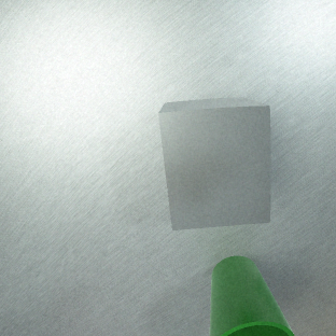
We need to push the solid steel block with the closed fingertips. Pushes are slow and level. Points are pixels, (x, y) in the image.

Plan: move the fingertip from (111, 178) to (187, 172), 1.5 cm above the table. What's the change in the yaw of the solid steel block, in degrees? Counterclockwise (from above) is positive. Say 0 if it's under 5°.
20
